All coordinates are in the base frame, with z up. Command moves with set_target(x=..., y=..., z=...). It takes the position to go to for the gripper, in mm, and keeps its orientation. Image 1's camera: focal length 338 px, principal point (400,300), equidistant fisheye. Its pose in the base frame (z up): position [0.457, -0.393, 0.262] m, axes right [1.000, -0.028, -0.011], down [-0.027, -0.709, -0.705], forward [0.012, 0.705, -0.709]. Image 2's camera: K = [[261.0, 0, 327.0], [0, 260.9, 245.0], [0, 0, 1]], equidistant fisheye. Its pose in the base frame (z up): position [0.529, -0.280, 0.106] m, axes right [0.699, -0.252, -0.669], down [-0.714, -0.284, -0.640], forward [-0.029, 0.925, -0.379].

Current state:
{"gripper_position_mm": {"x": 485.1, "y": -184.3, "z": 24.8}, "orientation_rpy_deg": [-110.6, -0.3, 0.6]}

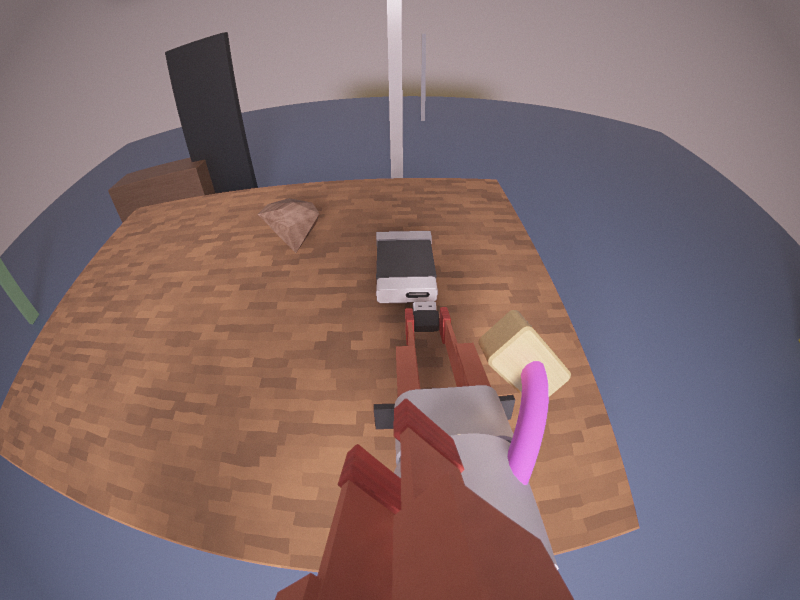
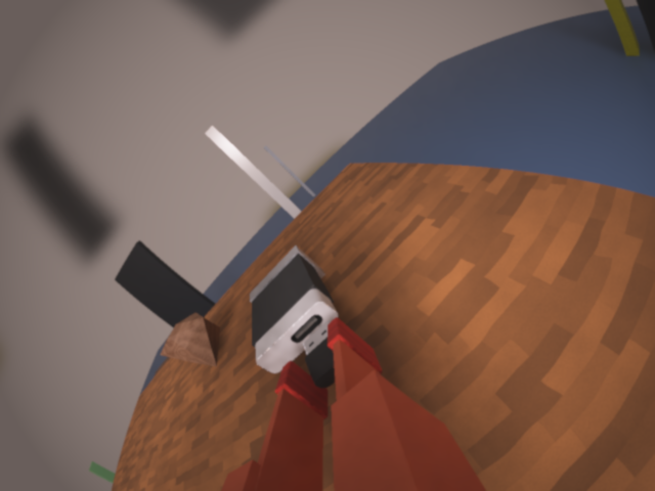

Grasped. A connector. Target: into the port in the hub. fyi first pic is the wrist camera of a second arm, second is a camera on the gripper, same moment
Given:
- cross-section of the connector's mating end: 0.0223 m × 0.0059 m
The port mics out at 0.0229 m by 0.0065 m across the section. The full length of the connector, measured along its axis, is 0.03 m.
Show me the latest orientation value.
[-110.6, -0.3, 0.6]

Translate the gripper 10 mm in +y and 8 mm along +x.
set_target(x=493.1, y=-174.3, z=24.8)
